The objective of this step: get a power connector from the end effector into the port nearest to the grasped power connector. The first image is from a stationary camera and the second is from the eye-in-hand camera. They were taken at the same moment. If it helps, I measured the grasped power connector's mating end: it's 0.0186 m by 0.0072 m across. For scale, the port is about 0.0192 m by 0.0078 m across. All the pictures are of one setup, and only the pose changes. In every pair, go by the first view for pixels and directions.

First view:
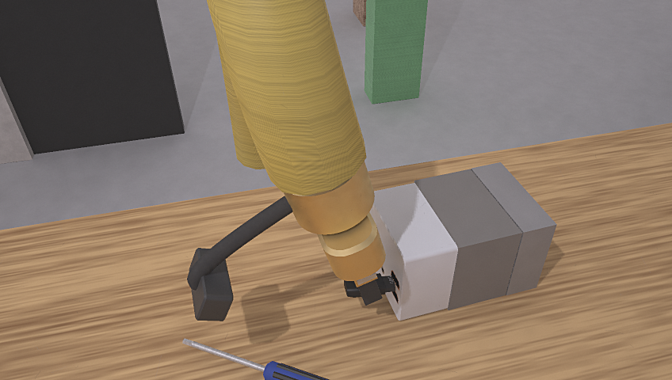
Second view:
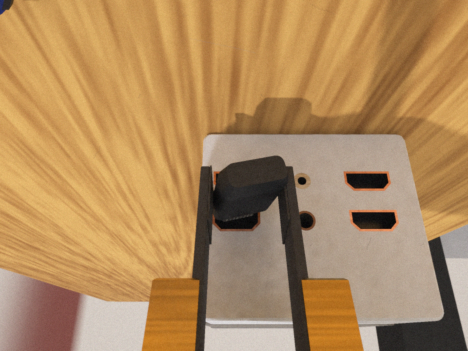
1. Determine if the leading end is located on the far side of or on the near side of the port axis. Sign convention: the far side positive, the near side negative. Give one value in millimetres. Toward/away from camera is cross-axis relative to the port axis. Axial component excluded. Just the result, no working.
2.9

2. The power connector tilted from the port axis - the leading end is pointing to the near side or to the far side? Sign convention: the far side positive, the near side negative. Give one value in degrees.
-4

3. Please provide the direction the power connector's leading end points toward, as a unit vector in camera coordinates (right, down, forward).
[0.99, -0.08, 0.13]

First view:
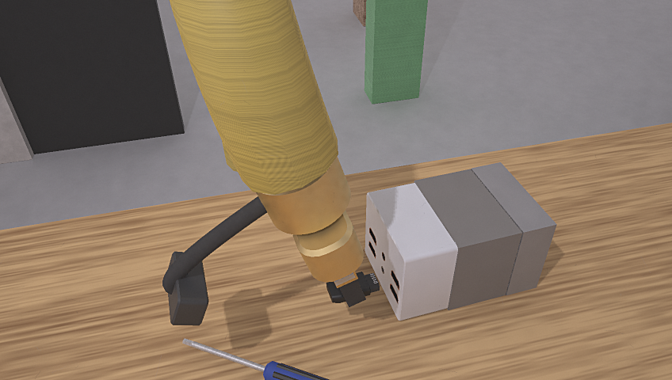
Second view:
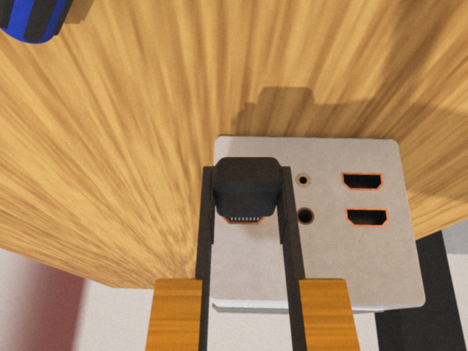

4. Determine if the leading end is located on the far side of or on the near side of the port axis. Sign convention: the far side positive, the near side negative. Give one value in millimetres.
-3.4

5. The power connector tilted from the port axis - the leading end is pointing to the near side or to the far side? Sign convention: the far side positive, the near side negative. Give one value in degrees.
-1

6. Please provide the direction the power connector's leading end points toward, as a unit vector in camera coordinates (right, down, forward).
[0.96, -0.21, 0.20]

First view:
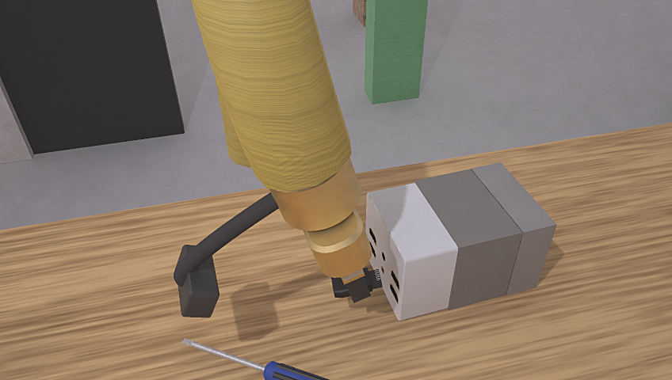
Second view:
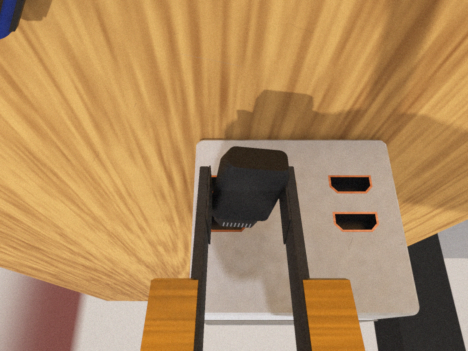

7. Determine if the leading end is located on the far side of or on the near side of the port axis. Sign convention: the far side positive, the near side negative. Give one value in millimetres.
0.3

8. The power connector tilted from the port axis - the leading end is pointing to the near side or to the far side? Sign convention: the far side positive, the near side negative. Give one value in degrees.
-13

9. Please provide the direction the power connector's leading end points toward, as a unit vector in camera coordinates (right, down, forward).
[0.98, -0.22, -0.01]

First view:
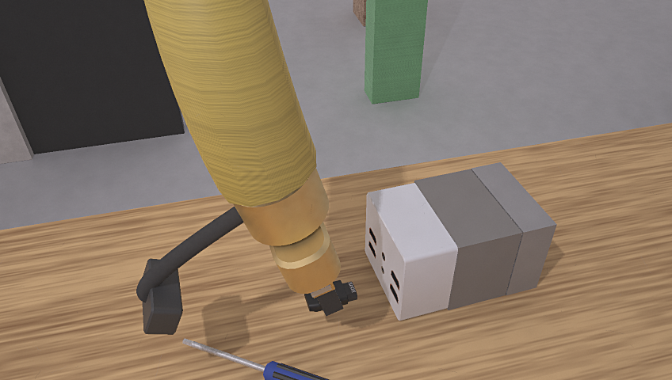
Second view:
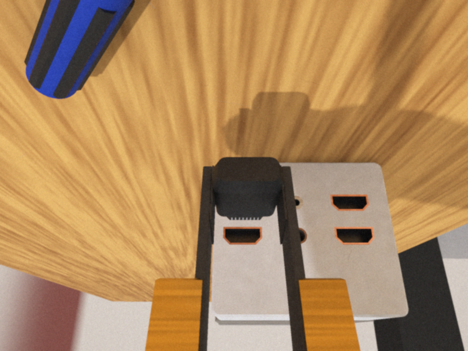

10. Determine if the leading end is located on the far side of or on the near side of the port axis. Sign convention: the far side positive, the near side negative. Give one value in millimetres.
0.0

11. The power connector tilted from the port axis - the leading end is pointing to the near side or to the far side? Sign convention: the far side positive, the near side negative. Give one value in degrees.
0

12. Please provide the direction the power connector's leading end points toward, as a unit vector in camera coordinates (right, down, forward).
[0.96, -0.20, 0.22]
